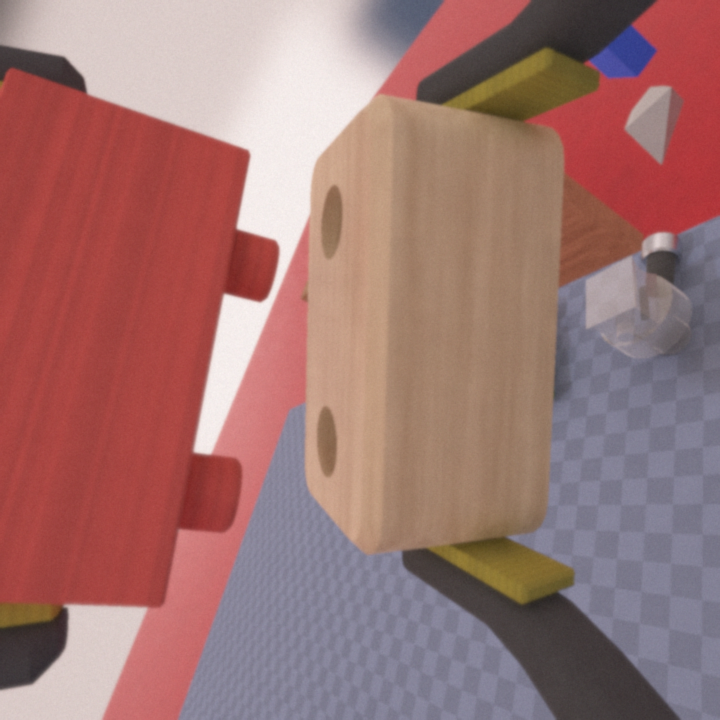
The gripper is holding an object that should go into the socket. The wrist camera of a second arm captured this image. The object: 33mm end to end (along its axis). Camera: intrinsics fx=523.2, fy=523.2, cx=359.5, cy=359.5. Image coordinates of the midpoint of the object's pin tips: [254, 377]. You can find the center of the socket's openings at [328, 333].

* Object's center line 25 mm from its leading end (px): [34, 334]
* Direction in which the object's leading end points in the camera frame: [0.92, 0.20, 0.35]
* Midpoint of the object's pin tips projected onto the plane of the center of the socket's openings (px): [328, 376]
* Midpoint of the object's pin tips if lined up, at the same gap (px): [254, 331]
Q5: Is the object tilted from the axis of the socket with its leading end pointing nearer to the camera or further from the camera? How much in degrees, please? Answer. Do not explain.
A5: Further, 1°
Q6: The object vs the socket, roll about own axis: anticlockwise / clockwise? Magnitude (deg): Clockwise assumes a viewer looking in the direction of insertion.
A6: Anticlockwise, 16°
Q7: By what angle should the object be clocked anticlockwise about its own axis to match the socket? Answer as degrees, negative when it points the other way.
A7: -16
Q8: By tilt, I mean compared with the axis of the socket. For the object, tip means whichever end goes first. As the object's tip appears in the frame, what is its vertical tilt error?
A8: Tip tilted down
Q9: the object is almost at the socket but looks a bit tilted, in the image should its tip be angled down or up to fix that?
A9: its tip should be angled up.
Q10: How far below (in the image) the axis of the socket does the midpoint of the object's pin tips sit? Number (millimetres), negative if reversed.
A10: +5.9
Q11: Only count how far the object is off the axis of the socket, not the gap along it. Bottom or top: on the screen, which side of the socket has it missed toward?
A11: bottom
